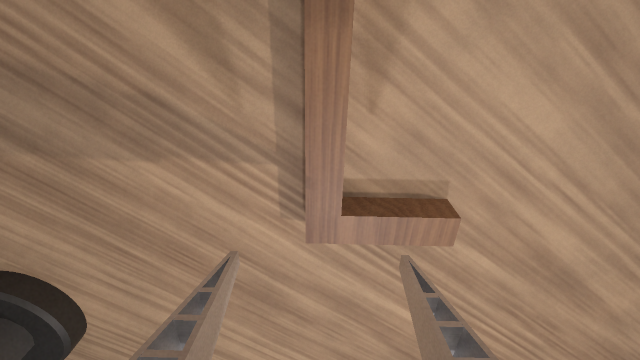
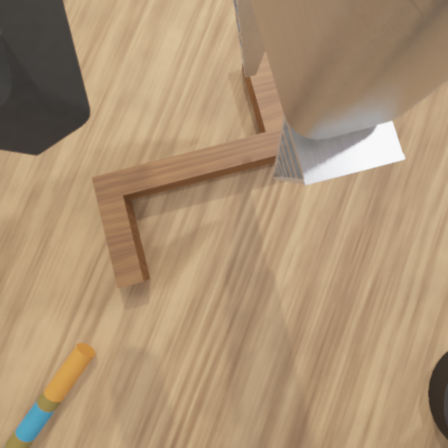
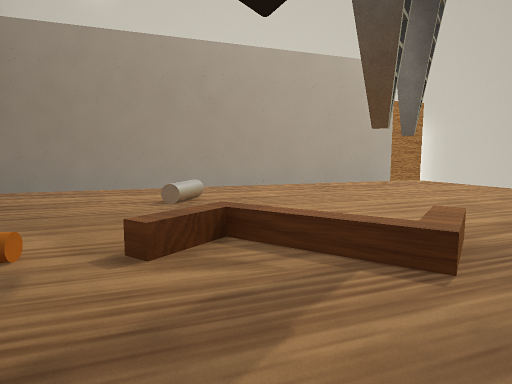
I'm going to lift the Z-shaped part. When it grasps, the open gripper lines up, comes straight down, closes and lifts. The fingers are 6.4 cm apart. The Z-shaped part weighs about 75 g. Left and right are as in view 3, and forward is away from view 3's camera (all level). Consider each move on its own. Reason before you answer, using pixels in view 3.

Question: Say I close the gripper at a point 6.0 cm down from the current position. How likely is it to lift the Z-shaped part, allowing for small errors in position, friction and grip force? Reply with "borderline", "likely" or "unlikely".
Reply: Open fingertips: (375, 259) and (402, 233)
Their height above the table: 0.9 cm
Way in: clear.
The fingers overlap it by 1.2 cm from their tips.
Width at the pads: 1.9 cm
Once gripped, the pads press on it head-on.
Weight: about 75 g
Center of mass: (310, 229), 4.9 cm horizontally from the middle of where it's gripped
The pads can hold that.
Answer: likely

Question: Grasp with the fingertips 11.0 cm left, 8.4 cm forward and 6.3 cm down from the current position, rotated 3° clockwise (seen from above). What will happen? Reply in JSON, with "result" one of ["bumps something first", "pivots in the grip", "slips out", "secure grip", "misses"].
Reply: Open fingertips: (178, 227) and (236, 214)
Their height above the table: 0.6 cm
Way in: clear.
Between the pads: nothing. They close 0.6 cm to the side of it.
Answer: {"result": "misses"}
